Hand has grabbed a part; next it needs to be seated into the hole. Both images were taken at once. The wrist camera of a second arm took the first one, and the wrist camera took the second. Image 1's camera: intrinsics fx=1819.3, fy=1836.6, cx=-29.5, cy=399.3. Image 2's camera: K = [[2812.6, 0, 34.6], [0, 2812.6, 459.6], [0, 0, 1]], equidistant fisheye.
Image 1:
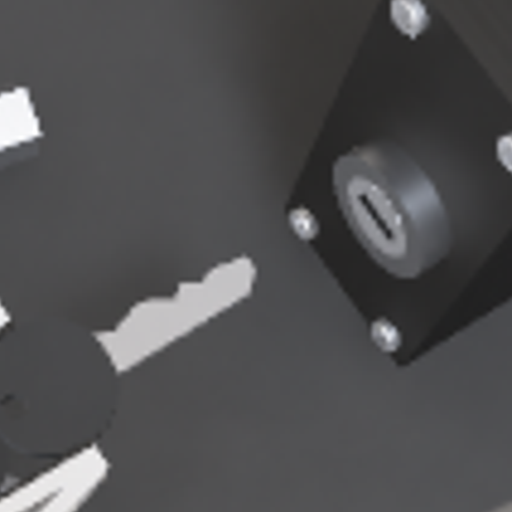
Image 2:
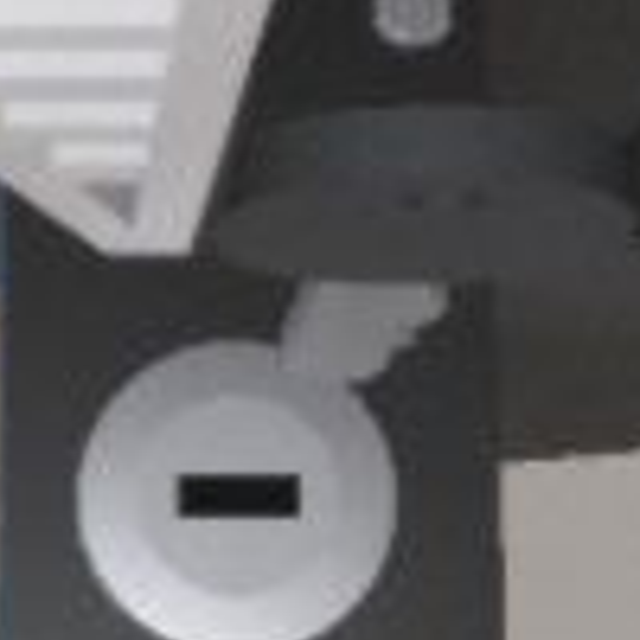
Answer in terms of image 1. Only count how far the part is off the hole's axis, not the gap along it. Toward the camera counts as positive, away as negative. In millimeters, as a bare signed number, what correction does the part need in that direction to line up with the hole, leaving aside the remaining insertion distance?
6.1
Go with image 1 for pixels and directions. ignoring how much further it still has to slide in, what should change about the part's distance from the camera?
make it closer
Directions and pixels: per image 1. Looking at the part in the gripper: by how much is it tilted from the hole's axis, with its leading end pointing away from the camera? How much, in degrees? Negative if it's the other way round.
0
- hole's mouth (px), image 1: [376, 217]
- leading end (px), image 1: [249, 265]
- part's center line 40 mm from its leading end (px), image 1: [32, 398]
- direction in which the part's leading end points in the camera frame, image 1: [0.84, -0.51, 0.17]
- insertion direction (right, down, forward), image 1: [0.84, -0.51, 0.17]
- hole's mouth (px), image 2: [237, 496]
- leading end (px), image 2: [342, 363]
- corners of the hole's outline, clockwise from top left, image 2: [174, 474], [300, 474], [301, 518], [175, 518]
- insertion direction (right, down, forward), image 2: [0.00, 0.18, 0.98]
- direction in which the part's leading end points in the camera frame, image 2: [0.00, 0.18, 0.98]
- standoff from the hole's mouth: 19.2 mm
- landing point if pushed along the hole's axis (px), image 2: [312, 422]
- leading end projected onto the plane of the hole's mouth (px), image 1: [350, 203]
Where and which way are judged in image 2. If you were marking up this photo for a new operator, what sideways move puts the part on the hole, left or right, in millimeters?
Left, 5.1 mm
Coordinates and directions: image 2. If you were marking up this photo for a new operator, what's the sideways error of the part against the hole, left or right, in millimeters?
Right, 5.1 mm
